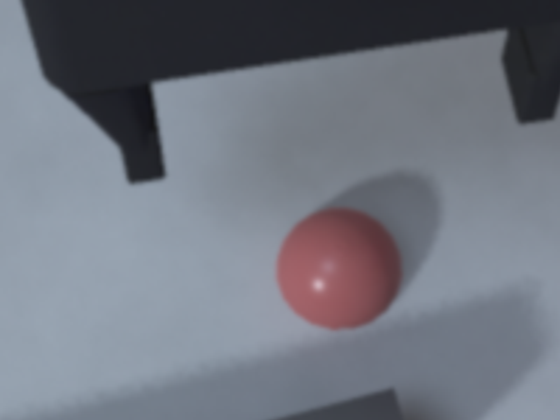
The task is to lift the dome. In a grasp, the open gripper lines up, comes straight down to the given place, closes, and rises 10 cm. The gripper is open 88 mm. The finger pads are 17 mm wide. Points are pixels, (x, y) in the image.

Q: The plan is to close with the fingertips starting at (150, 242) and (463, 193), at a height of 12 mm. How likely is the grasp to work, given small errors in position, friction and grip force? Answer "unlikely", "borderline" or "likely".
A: unlikely
